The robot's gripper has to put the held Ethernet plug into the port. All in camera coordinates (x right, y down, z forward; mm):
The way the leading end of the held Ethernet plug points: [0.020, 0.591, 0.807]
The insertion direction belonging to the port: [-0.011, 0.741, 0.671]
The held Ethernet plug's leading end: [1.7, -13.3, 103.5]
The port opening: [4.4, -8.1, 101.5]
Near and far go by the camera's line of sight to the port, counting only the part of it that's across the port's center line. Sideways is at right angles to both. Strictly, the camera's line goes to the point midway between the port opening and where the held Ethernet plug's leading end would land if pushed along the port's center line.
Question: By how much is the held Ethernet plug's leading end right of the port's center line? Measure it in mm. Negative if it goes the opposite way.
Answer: -3.0
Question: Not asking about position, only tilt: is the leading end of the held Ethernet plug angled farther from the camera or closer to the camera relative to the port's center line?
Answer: farther
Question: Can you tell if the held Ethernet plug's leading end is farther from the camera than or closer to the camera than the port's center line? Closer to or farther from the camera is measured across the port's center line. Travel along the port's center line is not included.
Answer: farther
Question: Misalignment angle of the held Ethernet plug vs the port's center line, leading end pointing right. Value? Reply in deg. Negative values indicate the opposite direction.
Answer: 1
